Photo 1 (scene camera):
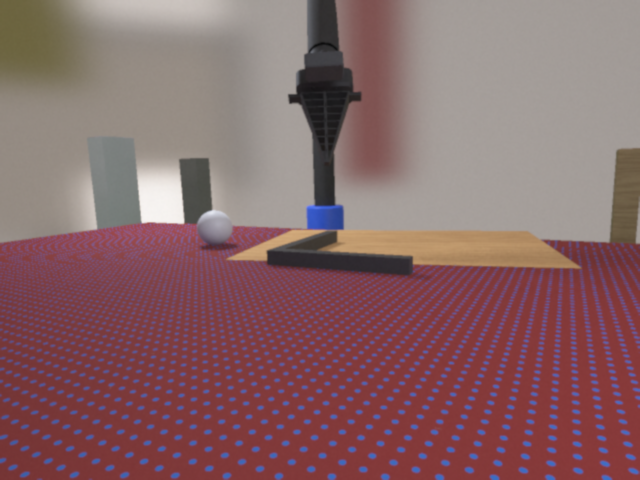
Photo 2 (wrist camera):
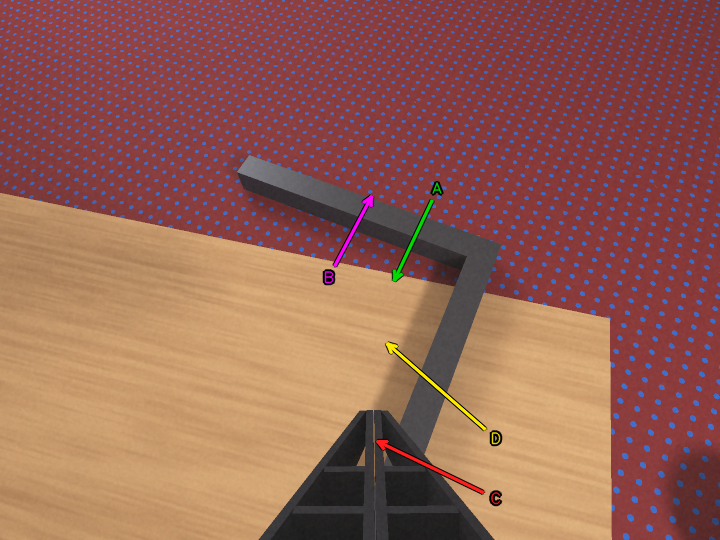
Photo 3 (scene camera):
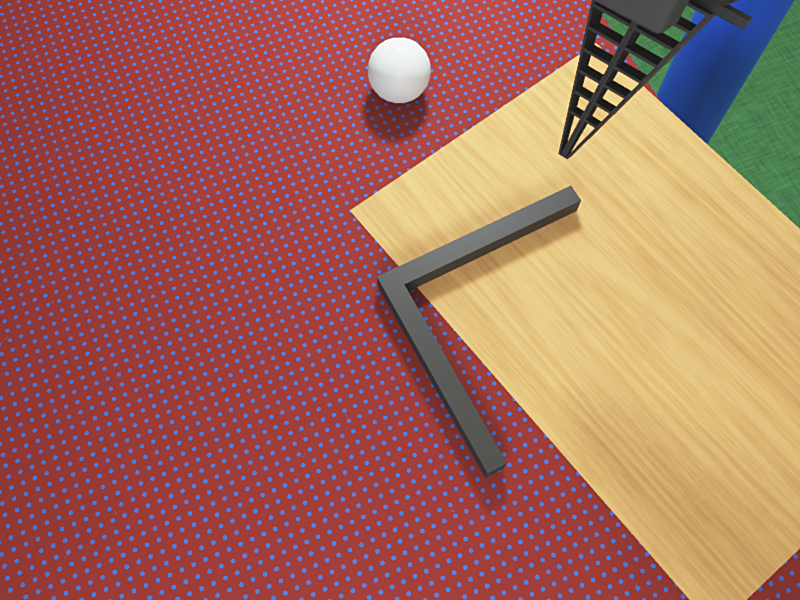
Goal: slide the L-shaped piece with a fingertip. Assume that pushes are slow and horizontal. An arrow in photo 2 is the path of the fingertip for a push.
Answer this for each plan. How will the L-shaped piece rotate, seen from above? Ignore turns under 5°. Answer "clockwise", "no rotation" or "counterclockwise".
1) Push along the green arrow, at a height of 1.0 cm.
no rotation
